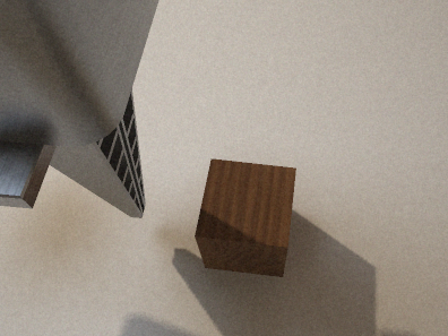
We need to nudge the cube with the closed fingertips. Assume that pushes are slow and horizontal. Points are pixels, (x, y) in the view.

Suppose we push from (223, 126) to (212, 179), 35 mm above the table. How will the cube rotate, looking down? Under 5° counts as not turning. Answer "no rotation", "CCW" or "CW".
CCW
